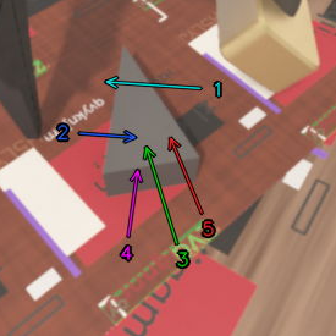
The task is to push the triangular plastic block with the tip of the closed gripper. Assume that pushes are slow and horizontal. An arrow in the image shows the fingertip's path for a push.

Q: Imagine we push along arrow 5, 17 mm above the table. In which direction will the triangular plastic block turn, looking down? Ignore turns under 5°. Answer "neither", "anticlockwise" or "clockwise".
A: anticlockwise
